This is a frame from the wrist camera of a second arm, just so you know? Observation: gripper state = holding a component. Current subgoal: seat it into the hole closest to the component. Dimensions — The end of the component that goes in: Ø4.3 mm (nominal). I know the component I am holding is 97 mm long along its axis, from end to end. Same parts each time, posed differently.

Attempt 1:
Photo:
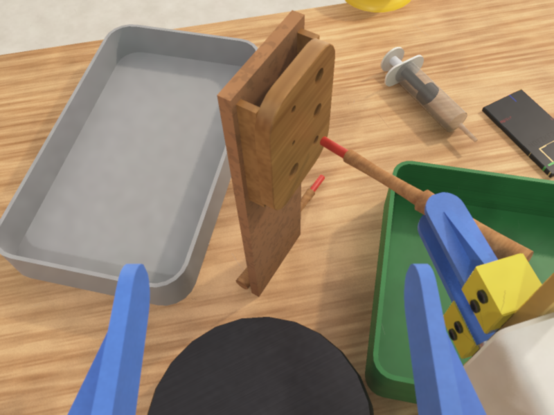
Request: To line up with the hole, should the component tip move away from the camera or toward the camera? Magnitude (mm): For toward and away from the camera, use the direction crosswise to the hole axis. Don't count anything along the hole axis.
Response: Away, 0.8 mm

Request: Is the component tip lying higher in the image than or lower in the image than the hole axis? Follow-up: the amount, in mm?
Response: Higher, 1.2 mm

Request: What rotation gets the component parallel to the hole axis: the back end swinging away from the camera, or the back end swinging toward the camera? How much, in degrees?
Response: Away, 17°

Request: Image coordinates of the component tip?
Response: (323, 140)

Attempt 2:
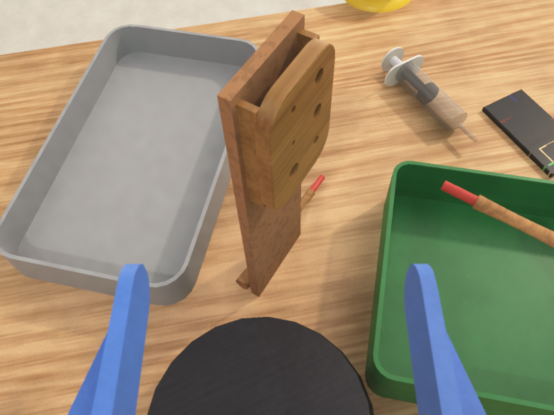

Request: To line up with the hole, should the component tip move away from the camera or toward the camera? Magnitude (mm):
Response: Toward, 4.1 mm

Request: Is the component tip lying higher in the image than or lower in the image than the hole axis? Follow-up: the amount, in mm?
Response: Higher, 4.7 mm

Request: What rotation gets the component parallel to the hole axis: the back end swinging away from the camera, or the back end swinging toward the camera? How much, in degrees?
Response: Toward, 3°

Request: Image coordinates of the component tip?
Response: (443, 184)

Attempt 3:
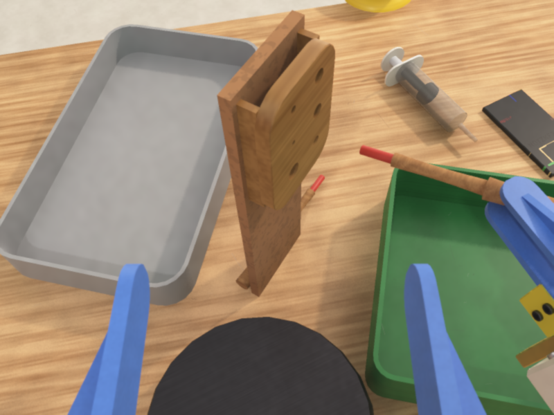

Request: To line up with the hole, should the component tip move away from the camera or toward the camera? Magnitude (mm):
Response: Away, 1.6 mm

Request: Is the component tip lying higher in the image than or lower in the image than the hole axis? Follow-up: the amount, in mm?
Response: Higher, 4.5 mm

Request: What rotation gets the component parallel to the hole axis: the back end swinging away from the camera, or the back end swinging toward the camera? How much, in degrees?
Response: Away, 8°

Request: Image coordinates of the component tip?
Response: (361, 149)

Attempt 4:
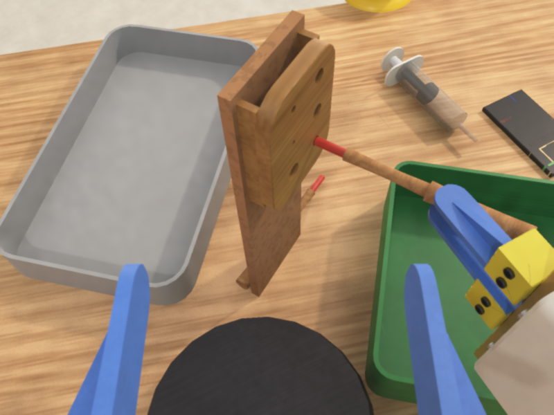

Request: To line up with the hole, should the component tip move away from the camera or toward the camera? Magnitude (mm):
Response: 0.0 mm

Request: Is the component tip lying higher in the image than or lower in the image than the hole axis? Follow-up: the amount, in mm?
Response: 0.0 mm

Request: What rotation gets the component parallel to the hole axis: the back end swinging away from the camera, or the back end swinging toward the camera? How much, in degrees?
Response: 0°

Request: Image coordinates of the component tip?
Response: (316, 140)

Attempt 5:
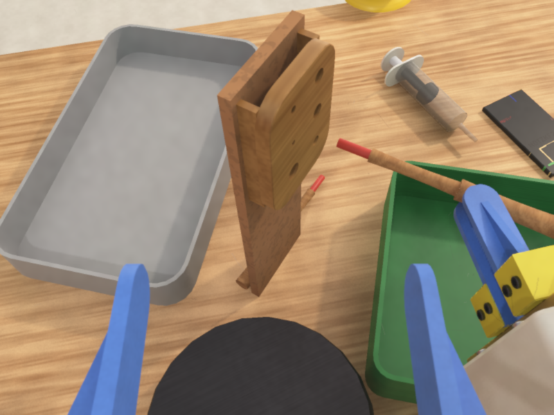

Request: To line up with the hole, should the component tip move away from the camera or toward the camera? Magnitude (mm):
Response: Away, 5.1 mm

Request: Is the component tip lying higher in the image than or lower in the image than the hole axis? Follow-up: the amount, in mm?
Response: Higher, 3.2 mm

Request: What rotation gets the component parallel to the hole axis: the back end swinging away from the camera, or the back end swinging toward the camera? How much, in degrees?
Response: Toward, 5°

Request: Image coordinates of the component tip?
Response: (338, 142)

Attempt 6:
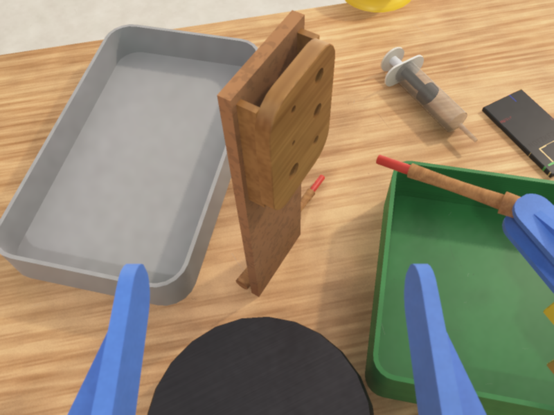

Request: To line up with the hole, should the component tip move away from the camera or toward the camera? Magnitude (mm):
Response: Toward, 2.3 mm

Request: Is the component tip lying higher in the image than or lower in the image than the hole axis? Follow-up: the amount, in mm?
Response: Higher, 3.6 mm

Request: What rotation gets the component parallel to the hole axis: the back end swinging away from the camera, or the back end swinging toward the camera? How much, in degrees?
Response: Away, 7°

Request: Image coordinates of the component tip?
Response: (378, 159)

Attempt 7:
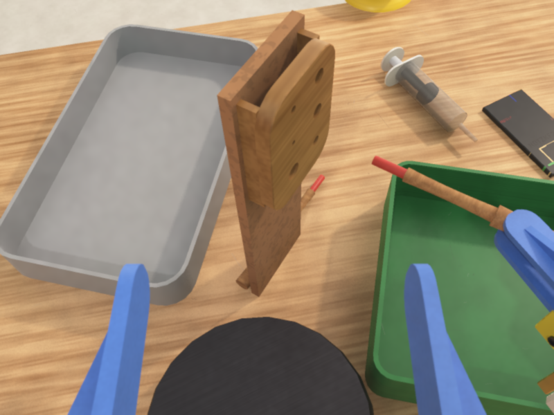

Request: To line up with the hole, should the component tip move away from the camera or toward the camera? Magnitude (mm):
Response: Away, 2.5 mm

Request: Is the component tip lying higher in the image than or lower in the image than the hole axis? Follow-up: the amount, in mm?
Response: Higher, 2.6 mm

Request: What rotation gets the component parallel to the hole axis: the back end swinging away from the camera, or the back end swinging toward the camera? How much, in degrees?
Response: 0°

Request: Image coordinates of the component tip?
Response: (373, 159)

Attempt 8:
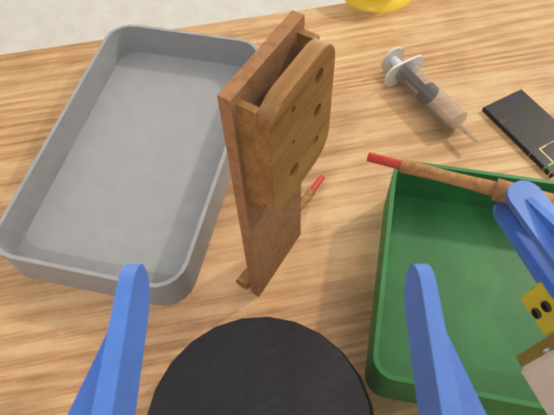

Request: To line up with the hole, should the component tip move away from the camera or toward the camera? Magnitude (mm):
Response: Toward, 0.8 mm

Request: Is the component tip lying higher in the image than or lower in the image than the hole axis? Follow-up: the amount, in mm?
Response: Higher, 2.9 mm

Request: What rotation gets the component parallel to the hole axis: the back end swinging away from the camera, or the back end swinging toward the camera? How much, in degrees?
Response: Toward, 1°

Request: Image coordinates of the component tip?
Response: (368, 156)
